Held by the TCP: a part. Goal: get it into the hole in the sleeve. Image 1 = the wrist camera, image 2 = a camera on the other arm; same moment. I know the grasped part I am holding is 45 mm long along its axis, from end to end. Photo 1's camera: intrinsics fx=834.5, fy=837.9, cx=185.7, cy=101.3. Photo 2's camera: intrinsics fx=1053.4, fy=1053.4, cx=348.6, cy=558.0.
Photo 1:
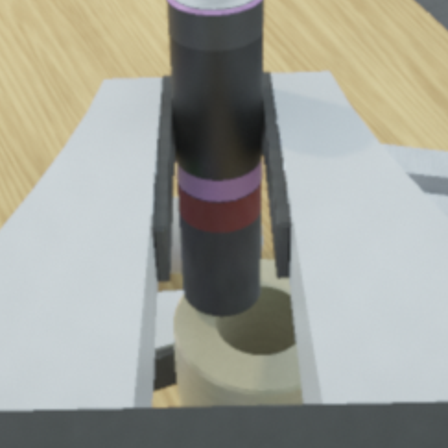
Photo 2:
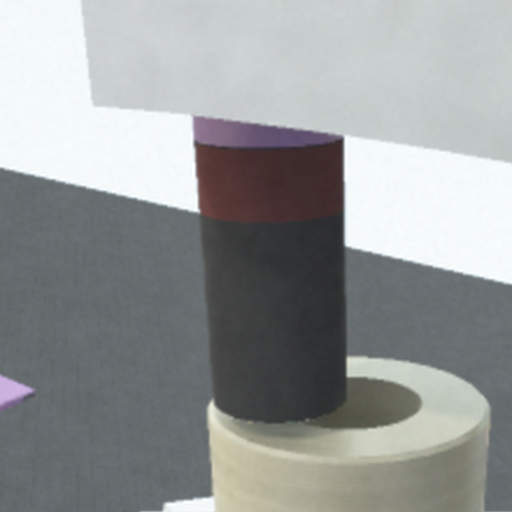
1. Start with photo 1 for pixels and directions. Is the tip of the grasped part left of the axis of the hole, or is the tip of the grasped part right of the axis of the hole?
Left
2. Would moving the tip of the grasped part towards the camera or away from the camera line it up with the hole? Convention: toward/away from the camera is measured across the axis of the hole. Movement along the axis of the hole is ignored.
Towards
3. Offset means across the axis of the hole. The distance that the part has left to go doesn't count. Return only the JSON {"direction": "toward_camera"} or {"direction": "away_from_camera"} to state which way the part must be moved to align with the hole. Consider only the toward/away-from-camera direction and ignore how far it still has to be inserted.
{"direction": "toward_camera"}
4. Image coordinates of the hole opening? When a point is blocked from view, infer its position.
(260, 319)
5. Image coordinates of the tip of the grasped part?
(221, 289)
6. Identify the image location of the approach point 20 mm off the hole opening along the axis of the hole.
(260, 200)
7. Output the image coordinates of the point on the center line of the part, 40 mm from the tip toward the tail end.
(215, 22)
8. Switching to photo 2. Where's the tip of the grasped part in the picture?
(280, 402)
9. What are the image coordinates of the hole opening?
(349, 401)
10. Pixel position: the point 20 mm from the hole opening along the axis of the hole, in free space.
(349, 141)
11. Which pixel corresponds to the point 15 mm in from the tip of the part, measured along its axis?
(271, 203)
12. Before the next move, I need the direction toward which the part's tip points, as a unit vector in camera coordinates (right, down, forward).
[0.01, 0.88, 0.48]
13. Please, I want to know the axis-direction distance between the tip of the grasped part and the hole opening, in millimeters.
1 mm
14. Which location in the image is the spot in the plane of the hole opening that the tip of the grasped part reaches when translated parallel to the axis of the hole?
(280, 417)
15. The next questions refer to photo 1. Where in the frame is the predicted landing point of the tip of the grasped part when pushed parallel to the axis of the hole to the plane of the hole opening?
(222, 296)
